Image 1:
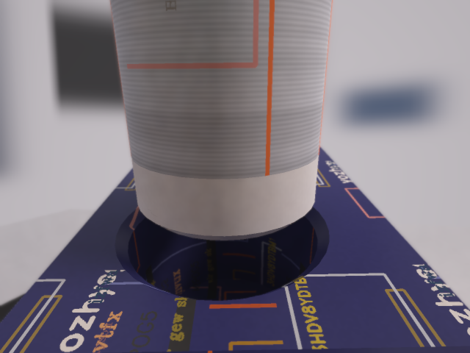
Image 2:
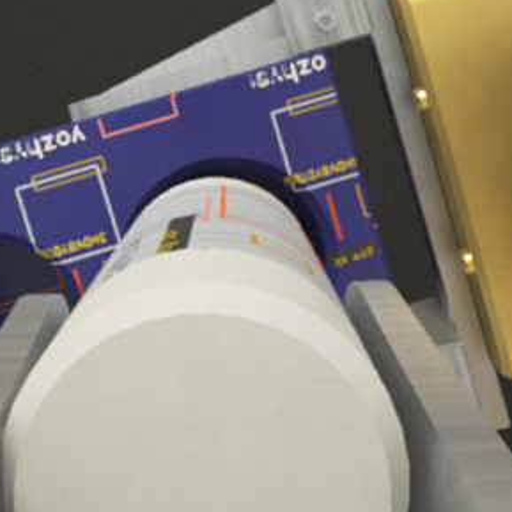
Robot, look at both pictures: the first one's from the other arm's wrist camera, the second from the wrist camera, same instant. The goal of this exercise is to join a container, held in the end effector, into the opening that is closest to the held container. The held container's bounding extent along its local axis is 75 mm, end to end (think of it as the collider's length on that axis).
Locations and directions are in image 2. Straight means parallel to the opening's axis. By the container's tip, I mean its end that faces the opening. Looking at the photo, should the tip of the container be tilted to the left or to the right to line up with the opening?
To the left.
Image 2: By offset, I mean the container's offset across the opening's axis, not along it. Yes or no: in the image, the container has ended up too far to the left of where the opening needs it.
Yes
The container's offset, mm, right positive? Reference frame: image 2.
-2.4 mm
